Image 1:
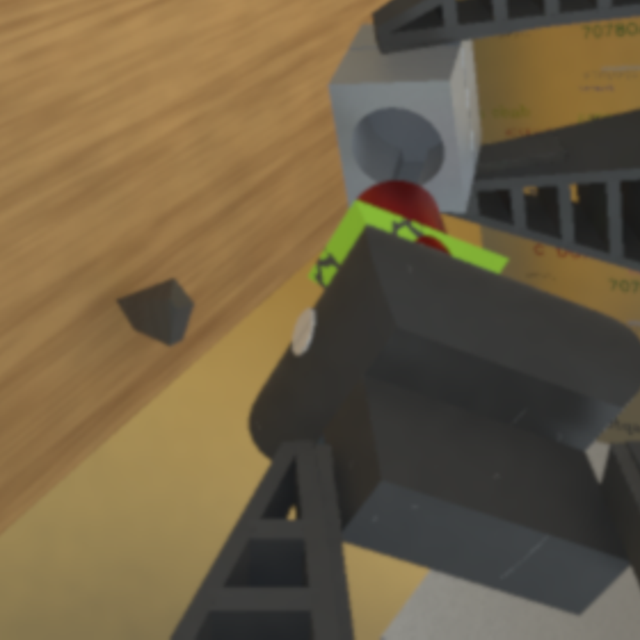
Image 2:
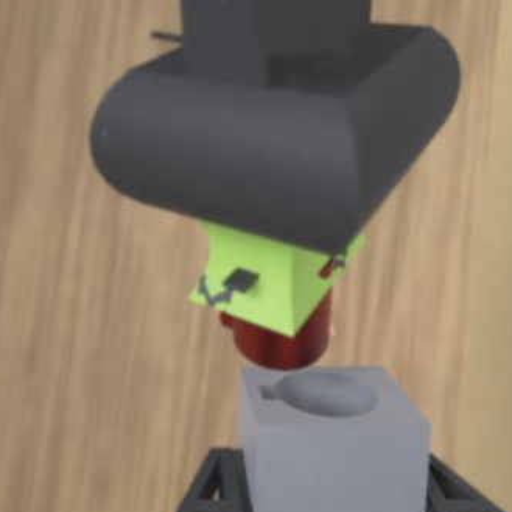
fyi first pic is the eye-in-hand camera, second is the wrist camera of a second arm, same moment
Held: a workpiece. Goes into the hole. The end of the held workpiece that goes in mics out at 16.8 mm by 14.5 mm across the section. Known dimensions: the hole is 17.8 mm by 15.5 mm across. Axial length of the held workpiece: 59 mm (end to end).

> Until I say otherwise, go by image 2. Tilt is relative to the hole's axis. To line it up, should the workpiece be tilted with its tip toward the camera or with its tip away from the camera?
Tilt it 20° with its tip toward the camera.

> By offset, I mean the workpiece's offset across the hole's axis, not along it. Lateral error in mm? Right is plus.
-7.1 mm

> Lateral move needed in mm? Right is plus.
7.1 mm

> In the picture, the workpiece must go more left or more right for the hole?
More right

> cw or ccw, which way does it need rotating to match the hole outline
ccw
